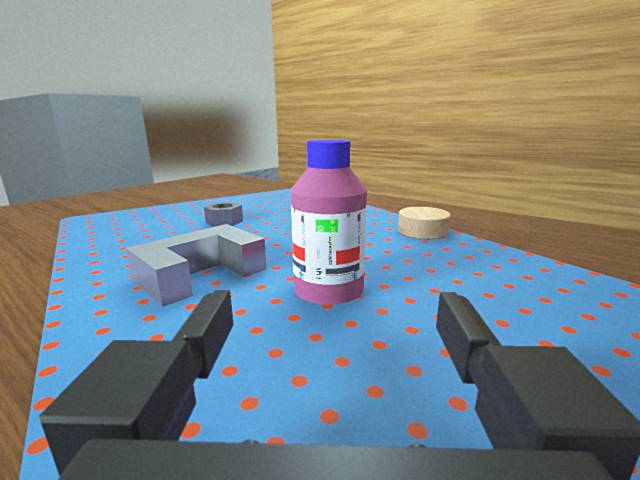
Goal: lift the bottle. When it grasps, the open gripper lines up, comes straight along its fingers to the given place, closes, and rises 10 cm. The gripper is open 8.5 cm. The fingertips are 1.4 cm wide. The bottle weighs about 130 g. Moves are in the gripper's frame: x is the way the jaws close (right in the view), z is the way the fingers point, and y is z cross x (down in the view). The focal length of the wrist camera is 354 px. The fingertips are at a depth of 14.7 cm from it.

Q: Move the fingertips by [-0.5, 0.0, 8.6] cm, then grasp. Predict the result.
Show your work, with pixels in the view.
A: Open fingertips: [261, 240] and [393, 240]
Their height above the table: 4.5 cm
Way in: clear.
The fingers overlap it by 0.4 cm from their tips.
They only catch its edge, so the first finger pushes it aside.
Answer: A finger catches its edge, and pushes it aside.
